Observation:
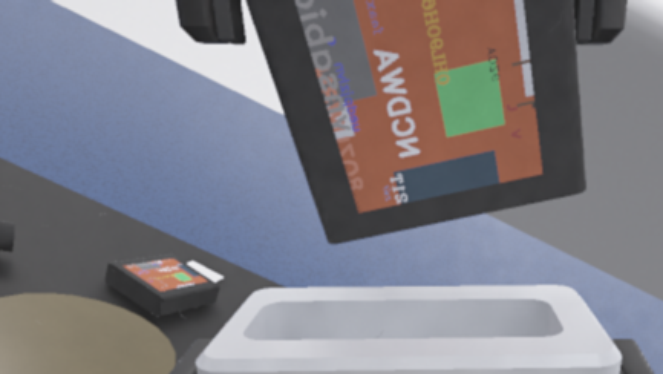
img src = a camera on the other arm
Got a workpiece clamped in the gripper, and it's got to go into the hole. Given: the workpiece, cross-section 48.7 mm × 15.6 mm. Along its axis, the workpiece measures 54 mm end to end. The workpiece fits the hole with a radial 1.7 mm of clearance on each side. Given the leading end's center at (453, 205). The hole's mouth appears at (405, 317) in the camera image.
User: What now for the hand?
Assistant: Swing the workpiece's tail end 12° to the right and 9° away from the viewer, pivoting on its leading end. Shift the workpiece 0.9 cm to the left and 2.1 cm toward the viewer. Then slide it straight in.
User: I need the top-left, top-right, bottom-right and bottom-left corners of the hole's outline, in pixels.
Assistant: (266, 301), (547, 298), (568, 336), (236, 340)
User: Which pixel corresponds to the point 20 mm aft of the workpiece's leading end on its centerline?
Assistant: (430, 94)
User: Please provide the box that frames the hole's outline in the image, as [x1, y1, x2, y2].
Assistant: [236, 298, 568, 340]
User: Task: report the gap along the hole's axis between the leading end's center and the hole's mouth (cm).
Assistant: 1.5
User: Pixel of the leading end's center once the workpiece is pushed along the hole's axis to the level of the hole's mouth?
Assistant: (453, 280)
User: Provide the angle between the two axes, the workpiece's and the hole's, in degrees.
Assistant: 15
